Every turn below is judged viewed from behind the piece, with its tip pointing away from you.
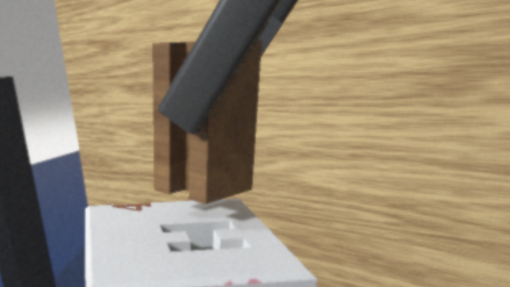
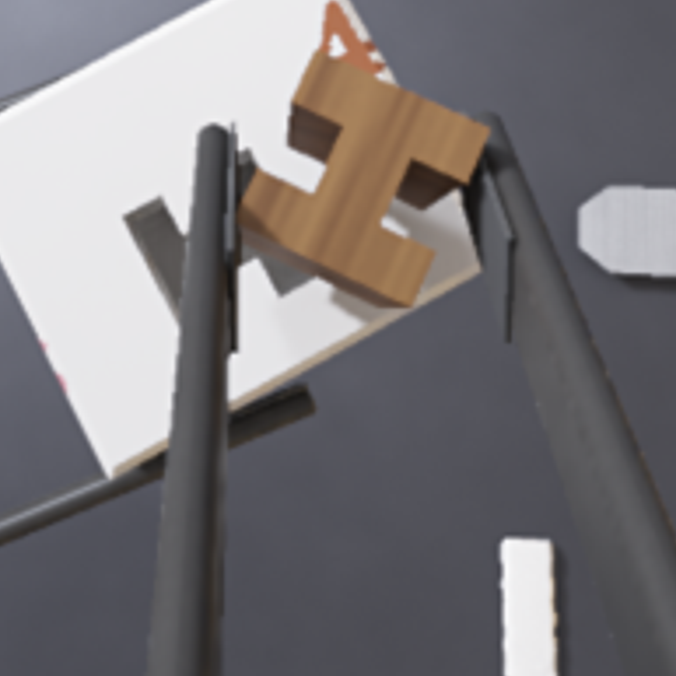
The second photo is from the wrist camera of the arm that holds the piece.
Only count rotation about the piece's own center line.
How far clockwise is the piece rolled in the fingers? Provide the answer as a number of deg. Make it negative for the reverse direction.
27.6
